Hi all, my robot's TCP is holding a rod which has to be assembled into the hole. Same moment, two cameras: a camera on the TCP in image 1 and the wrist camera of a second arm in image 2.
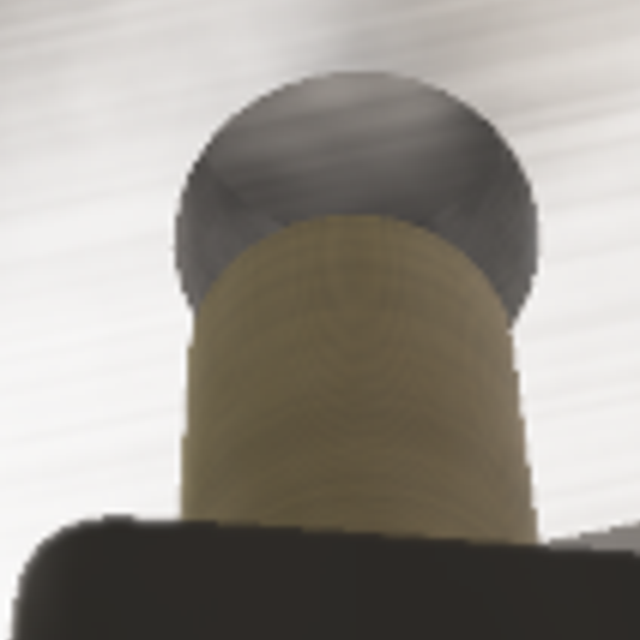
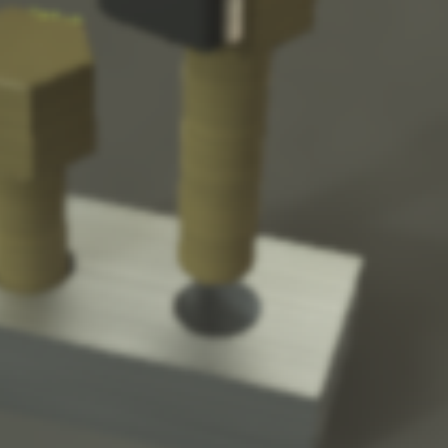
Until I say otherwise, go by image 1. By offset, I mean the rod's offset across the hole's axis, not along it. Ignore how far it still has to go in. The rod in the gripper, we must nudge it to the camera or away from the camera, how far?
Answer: To the camera, 0.8 mm.
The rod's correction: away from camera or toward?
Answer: Toward the camera.
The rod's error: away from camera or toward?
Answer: Away from the camera.
